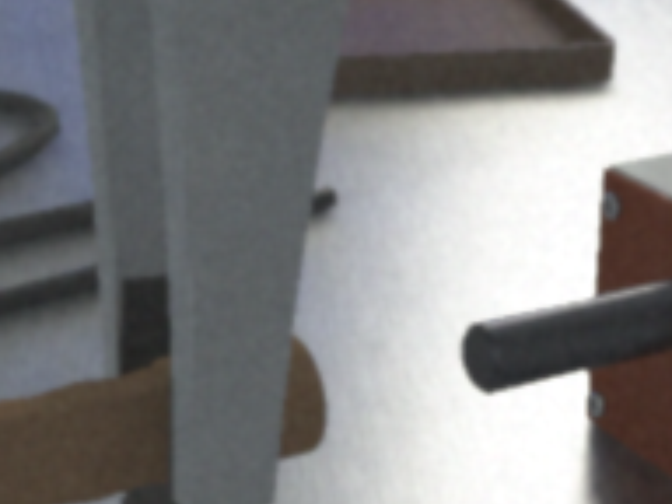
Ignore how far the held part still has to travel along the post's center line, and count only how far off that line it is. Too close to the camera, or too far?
Too far.
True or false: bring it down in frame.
True
